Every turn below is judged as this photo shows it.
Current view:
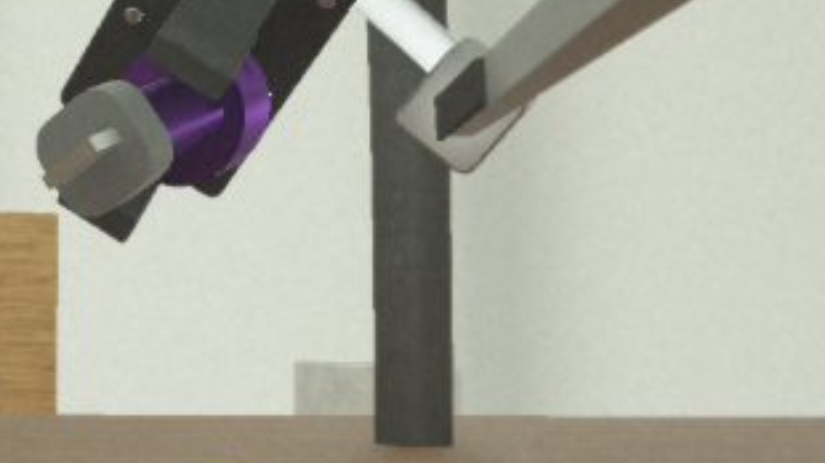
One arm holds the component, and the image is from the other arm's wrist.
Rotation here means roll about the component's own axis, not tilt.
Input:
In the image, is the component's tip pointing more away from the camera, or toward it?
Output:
toward
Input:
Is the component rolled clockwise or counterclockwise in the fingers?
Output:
clockwise
